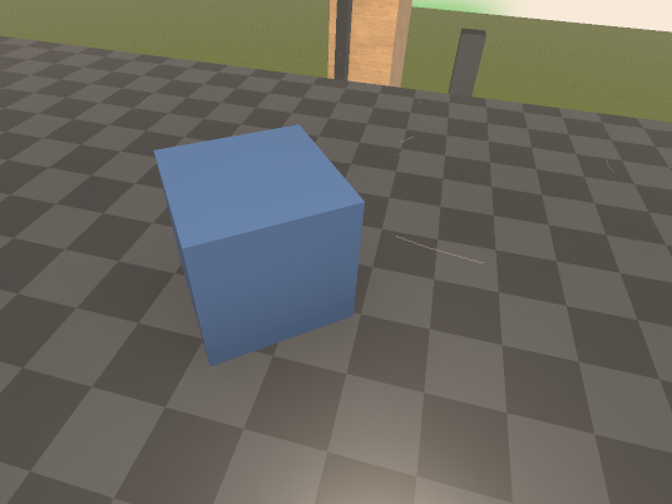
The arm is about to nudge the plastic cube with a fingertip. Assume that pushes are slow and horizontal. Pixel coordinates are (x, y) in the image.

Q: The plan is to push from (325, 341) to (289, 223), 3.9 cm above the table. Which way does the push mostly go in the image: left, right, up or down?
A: up

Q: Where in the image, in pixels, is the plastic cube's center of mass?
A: (257, 236)

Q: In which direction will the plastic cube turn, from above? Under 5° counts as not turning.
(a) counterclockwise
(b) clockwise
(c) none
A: a
